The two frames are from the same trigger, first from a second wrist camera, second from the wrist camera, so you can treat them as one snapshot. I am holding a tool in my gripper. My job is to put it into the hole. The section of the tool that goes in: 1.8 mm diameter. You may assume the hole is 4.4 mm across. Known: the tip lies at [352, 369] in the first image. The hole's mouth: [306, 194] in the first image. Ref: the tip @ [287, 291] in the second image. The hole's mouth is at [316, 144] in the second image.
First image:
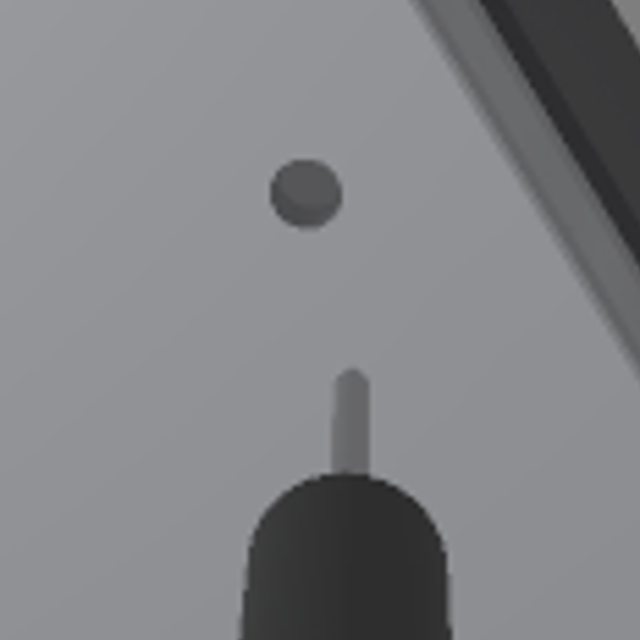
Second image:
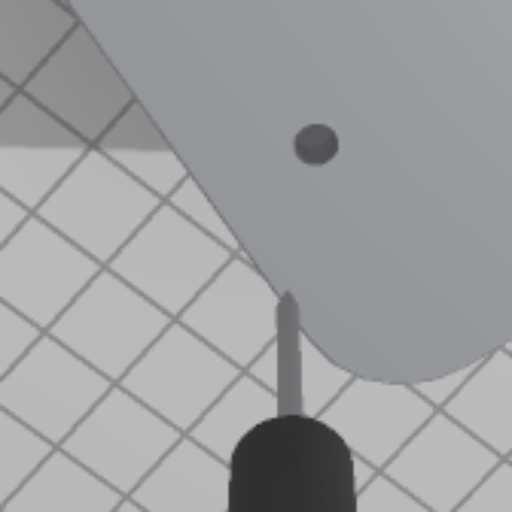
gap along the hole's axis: 29 mm
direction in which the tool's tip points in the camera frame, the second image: [0.00, -0.25, 0.97]
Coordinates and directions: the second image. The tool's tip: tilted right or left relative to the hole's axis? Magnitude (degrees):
right, 4°
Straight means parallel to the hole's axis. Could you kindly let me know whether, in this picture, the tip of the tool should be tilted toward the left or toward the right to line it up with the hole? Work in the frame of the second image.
The tip should be tilted toward the left.
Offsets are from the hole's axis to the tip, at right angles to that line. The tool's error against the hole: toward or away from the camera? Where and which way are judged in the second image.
Toward
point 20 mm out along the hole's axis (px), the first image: [269, 302]
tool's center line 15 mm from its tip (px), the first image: [349, 481]
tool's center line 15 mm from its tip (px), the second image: [289, 392]
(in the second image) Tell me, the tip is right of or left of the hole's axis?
left
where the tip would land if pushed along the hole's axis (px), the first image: [393, 201]
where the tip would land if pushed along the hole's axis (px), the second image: [261, 145]
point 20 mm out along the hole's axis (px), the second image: [339, 240]
